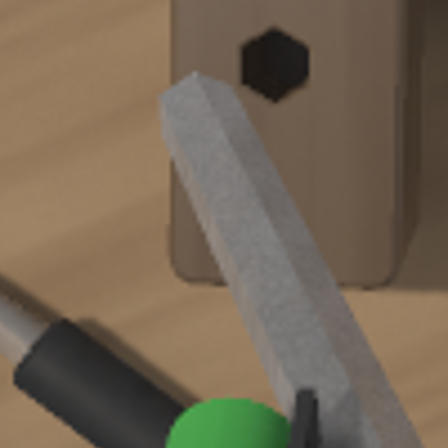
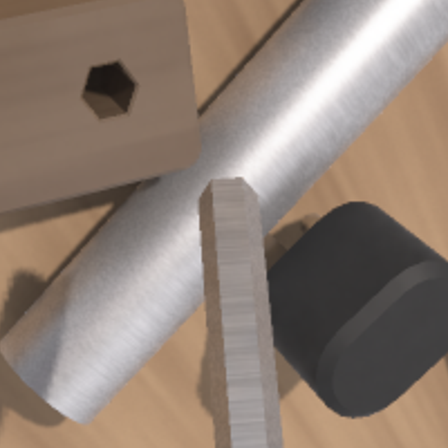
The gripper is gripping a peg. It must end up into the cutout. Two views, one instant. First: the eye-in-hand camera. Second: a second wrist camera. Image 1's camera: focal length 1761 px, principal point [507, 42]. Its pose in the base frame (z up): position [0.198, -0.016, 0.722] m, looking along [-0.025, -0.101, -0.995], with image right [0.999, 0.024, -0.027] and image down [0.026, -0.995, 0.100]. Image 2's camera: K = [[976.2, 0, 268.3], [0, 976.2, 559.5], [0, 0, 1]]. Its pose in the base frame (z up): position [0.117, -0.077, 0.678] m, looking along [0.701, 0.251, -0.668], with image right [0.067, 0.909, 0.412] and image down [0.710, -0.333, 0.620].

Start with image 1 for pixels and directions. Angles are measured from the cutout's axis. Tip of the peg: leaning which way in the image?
Left
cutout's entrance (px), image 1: [274, 66]
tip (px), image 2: [228, 197]
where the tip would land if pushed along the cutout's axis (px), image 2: [117, 90]
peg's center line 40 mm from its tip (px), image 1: [325, 376]
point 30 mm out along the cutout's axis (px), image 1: [224, 102]
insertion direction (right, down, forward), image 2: [-0.41, -0.62, 0.67]
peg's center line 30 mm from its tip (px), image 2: [246, 415]
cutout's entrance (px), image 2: [110, 92]
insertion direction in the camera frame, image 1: [0.03, -0.10, 0.99]
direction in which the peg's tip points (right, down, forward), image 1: [-0.37, -0.42, 0.83]
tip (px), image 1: [196, 109]

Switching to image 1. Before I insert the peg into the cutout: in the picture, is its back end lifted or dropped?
Dropped

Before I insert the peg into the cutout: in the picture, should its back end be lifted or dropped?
Lifted

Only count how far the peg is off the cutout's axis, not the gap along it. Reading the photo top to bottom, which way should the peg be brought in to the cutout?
Toward the bottom
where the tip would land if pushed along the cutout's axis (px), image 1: [274, 56]
